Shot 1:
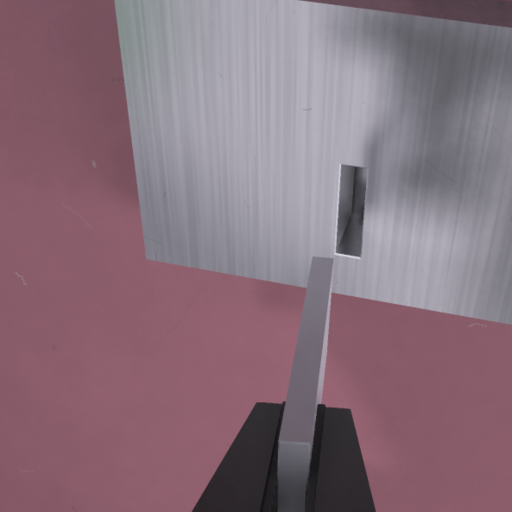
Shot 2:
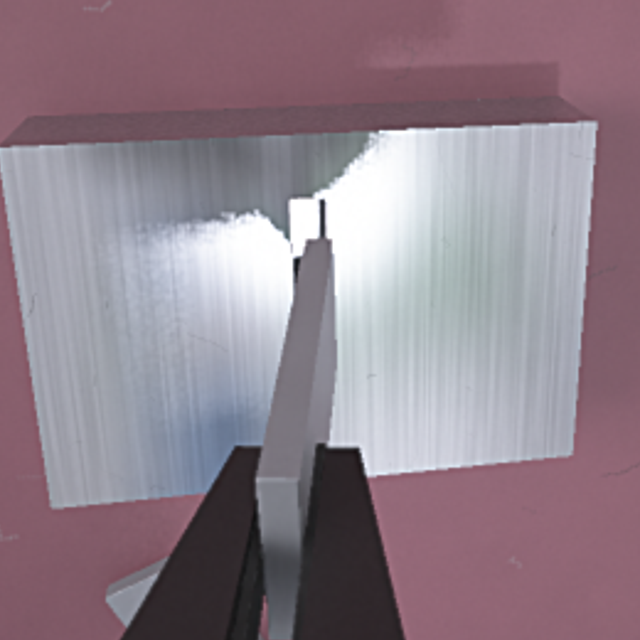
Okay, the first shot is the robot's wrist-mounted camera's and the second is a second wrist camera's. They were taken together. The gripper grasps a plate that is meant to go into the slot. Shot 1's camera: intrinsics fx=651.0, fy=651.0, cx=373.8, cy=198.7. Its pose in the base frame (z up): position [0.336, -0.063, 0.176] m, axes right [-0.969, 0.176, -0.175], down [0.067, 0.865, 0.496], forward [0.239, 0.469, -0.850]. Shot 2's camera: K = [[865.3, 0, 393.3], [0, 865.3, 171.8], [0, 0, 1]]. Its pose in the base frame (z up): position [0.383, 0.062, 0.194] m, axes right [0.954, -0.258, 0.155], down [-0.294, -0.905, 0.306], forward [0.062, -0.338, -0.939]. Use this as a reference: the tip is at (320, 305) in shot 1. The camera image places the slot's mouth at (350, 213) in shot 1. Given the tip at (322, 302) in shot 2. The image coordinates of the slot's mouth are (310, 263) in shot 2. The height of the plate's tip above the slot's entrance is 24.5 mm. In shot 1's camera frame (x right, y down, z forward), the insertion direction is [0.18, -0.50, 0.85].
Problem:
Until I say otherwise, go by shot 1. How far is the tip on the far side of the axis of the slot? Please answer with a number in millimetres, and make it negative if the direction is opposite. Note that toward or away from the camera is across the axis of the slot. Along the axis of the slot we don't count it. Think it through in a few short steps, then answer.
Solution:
Shot 1: tip at (320, 305), slot at (350, 213)
Shot 2: tip at (322, 302), slot at (310, 263)
Let g be the gap along the axis, d the offset away from shot 1's camera, and s the offset to the right in shot 1
s ≈ 1.0 mm
In shot 1 it looks 17.7 mm out along the axis: 0.55 g + 0.83 d - 0.01 s = 17.7
In shot 2 it looks 5.5 mm out along the axis: 0.41 g - 0.85 d - 0.32 s = 5.5
Solving: g = 24.6 mm, d = 5.0 mm
Final answer: +5.0

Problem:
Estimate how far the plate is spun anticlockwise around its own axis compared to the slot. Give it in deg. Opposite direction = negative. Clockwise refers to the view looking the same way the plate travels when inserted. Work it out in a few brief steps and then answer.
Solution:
Across its tip, its midline runs from (309, 304) to (330, 306)
Matched to the slot, that would run from (309, 304) to (330, 306)
So it's rolled about 0°
Final answer: 0

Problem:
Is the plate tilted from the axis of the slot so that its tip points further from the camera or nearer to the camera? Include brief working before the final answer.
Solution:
If it were straight, the plate would be seen about 42° from end-on
It's seen about 34° from end-on
Its back end leans 42 - 34 = 8° nearer to the camera, so its tip points further from the camera
Final answer: further
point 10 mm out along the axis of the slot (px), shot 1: (340, 239)
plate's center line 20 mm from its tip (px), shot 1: (309, 378)
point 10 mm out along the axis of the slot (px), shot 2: (314, 289)
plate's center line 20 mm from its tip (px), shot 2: (308, 397)
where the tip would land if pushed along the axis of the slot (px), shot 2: (310, 234)
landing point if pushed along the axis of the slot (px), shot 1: (348, 232)

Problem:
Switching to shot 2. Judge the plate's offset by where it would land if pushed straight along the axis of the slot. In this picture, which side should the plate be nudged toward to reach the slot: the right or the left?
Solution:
It should be nudged toward the left.
